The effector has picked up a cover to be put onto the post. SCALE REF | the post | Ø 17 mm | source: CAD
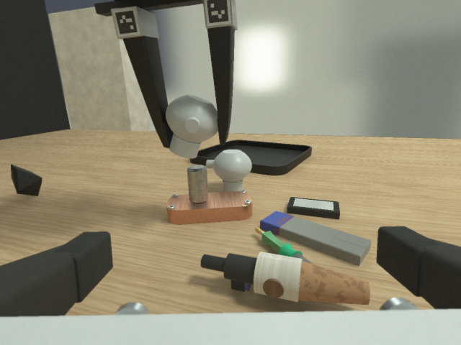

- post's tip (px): (196, 166)
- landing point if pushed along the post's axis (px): (184, 169)
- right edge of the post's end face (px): (204, 166)
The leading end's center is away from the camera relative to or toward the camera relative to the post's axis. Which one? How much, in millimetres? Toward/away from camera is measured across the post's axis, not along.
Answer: Can't tell exactly from this view: probably between 9 mm toward and 5 mm away. I'd look again from closer, or from another side.
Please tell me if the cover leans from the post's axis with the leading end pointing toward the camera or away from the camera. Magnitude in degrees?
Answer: 7° away
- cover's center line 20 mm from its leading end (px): (190, 129)
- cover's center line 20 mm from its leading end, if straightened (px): (181, 127)
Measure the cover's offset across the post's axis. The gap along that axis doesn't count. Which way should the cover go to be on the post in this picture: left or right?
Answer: right
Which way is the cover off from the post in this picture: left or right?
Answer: left
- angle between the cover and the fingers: 25°
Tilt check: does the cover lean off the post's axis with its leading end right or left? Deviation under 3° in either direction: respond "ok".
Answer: left
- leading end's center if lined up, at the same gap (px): (195, 150)
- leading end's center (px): (182, 152)
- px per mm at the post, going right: 1.2
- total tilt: 22°
